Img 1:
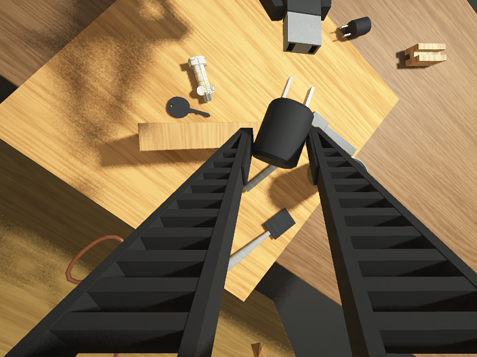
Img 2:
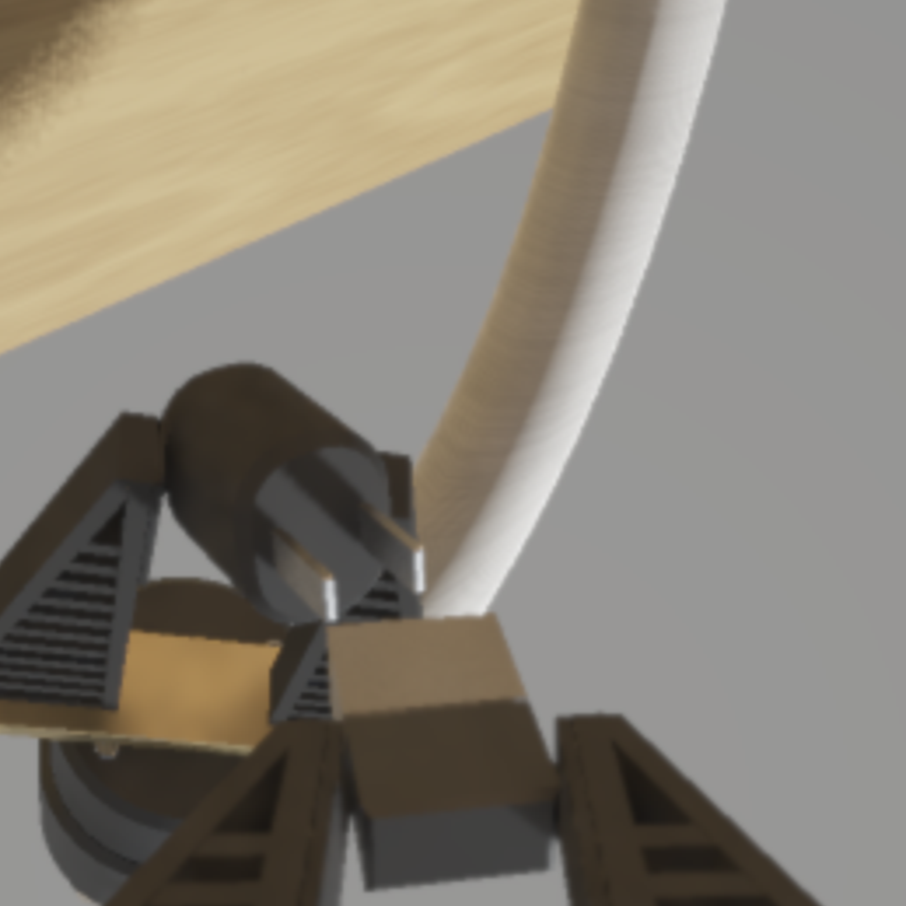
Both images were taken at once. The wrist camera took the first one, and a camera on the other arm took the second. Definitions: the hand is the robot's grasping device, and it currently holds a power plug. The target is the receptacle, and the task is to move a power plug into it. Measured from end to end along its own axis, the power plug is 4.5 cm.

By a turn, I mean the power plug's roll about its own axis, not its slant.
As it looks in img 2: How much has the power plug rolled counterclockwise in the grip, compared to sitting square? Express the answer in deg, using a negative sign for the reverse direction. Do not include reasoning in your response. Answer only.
16
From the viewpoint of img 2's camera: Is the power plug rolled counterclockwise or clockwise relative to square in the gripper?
counterclockwise
